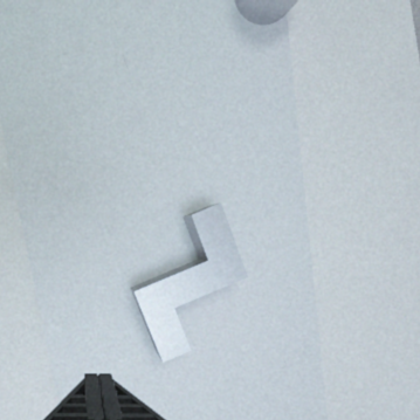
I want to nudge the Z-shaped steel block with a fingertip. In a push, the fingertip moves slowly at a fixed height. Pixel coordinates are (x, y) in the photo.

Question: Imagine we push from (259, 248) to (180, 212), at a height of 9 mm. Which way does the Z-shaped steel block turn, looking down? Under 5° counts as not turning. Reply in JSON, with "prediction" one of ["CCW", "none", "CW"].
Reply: {"prediction": "CCW"}
